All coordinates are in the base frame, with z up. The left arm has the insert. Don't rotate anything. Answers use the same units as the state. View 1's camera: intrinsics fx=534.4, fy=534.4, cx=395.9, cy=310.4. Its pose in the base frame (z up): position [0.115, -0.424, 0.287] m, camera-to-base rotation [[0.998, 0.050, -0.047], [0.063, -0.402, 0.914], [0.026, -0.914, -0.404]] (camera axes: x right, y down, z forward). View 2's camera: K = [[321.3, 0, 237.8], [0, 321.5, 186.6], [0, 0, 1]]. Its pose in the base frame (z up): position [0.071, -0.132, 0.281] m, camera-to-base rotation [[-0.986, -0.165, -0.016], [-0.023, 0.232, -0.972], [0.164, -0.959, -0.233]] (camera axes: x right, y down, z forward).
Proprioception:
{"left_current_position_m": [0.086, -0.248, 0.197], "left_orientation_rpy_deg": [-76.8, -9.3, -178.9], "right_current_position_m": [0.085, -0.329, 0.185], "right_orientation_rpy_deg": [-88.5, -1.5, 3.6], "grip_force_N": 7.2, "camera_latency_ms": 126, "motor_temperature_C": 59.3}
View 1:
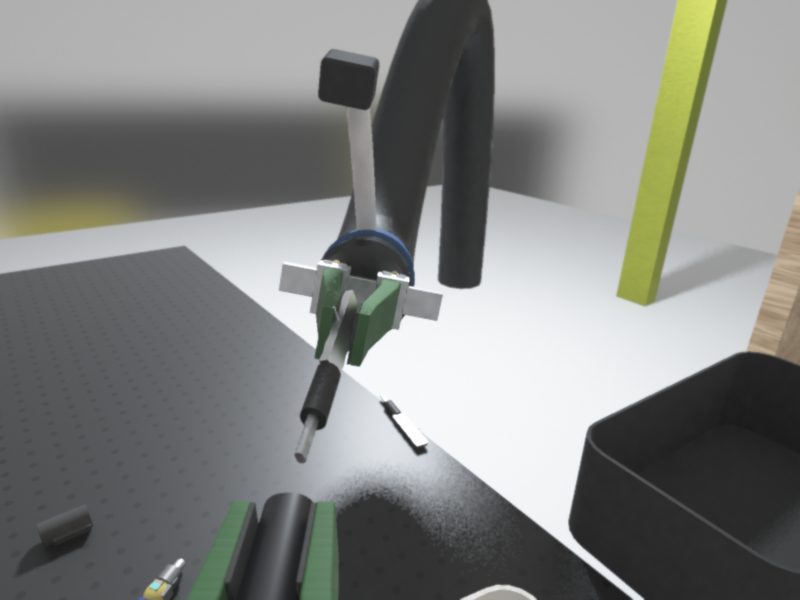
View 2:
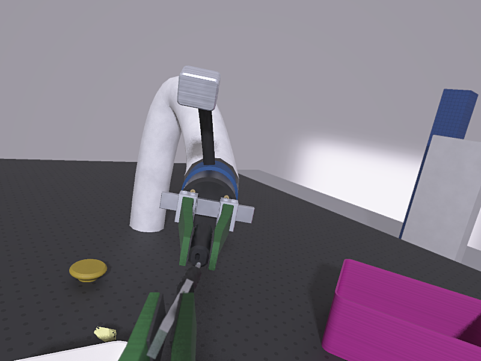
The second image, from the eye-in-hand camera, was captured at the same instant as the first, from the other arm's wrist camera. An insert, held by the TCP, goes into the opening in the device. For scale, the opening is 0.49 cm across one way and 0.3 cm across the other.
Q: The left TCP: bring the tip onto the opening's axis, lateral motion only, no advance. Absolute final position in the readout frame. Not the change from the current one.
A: [0.088, -0.248, 0.195]

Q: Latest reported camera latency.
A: 126 ms

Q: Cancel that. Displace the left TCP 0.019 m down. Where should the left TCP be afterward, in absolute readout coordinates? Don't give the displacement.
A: [0.086, -0.248, 0.178]
